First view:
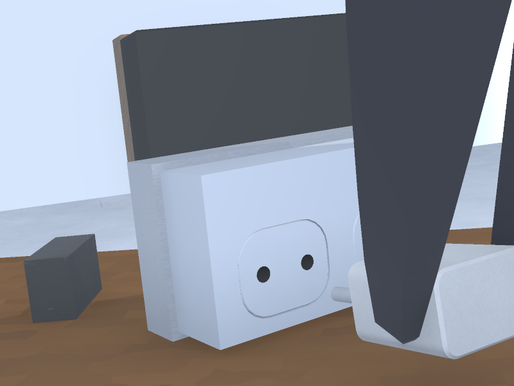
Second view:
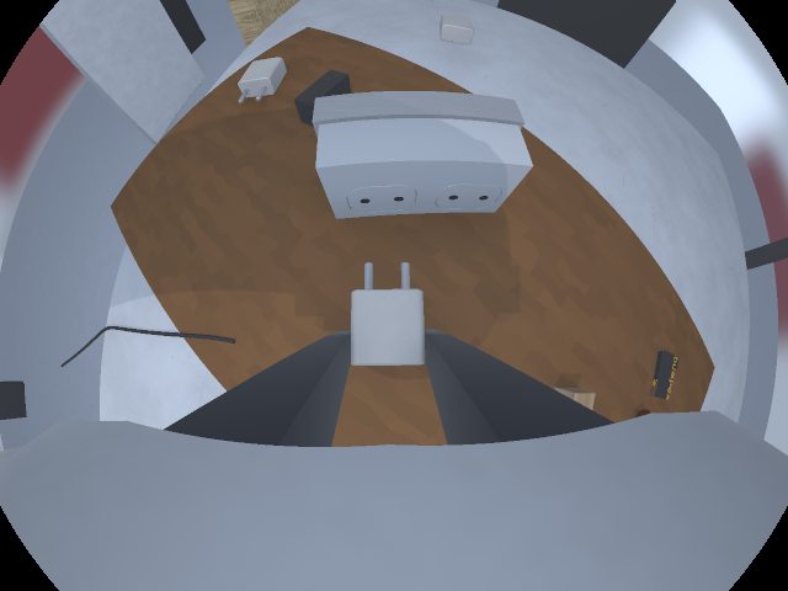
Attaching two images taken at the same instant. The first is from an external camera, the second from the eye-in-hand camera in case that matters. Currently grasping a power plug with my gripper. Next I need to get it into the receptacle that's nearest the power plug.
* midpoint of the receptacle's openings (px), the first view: (285, 268)
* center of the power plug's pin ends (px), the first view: (360, 286)
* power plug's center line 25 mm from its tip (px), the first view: (416, 292)
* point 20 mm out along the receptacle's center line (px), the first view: (323, 277)
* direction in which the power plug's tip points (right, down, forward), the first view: [-0.51, 0.03, 0.86]
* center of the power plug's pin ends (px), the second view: (386, 263)
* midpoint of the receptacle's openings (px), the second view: (381, 199)
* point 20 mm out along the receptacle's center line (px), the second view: (384, 232)
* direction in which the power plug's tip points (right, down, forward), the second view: [-0.02, -0.97, 0.26]
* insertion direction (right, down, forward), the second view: [-0.07, -0.99, 0.15]
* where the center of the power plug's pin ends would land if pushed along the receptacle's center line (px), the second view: (382, 199)
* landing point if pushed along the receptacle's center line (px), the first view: (286, 268)
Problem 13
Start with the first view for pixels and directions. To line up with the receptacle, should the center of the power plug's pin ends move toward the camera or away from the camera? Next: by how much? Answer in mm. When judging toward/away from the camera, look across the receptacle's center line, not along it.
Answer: 0.3 mm toward
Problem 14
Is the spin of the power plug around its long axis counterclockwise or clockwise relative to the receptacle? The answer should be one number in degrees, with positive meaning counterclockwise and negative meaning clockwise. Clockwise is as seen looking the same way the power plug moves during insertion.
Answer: 0
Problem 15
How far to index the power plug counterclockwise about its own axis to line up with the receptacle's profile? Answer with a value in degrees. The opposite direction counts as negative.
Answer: 0
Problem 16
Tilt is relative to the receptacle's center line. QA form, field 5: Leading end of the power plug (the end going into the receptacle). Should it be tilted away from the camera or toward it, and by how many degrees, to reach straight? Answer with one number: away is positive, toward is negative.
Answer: -6°
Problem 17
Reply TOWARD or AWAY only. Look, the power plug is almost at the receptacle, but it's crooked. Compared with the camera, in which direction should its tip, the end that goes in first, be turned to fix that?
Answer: TOWARD
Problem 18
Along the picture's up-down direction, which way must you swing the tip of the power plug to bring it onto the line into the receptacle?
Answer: Upward
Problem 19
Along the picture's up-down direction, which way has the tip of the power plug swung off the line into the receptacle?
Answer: Downward
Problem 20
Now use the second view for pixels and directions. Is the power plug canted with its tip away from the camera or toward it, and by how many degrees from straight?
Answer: Tip away from the camera, 7°
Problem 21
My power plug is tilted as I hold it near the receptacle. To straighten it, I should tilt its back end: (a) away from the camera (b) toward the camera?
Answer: a
